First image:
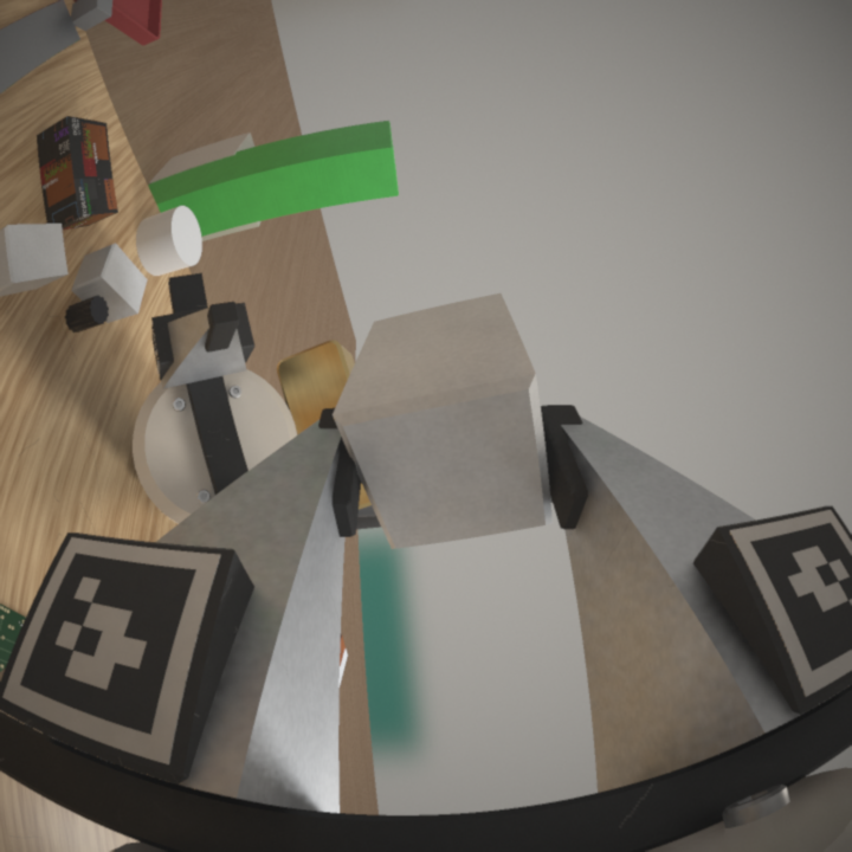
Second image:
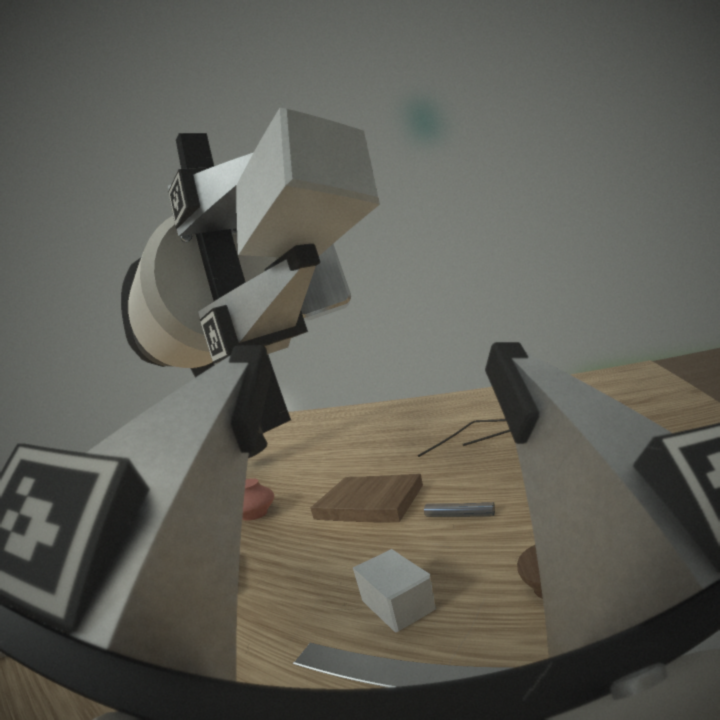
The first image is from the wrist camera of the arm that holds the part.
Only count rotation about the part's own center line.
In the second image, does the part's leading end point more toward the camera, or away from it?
toward
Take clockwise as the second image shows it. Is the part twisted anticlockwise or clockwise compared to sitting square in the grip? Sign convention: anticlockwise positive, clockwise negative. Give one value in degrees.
-14
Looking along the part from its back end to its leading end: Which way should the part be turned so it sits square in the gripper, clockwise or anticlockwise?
clockwise
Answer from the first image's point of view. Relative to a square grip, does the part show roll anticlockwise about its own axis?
yes
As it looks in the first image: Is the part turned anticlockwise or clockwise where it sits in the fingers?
anticlockwise
